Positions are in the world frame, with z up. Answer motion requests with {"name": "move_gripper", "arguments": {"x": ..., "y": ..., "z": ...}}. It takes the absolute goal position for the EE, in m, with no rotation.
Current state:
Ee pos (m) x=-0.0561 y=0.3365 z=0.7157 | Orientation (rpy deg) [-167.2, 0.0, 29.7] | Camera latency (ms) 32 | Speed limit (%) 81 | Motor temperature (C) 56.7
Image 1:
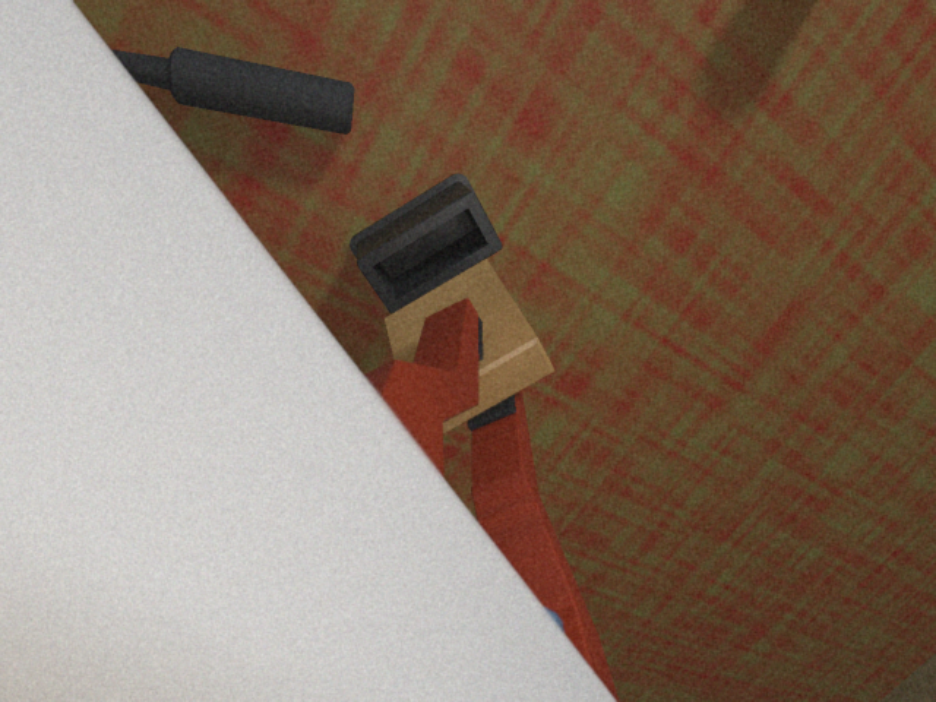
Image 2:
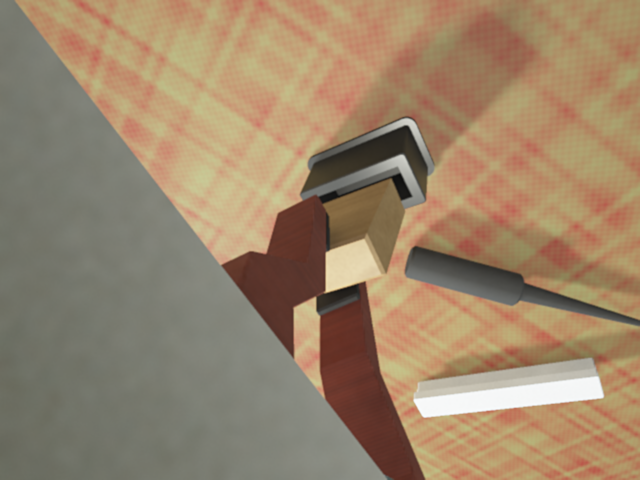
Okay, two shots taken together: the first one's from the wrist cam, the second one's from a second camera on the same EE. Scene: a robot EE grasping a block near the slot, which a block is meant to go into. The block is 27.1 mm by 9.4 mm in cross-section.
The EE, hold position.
{"name": "move_gripper", "arguments": {"x": -0.0561, "y": 0.3365, "z": 0.7157}}
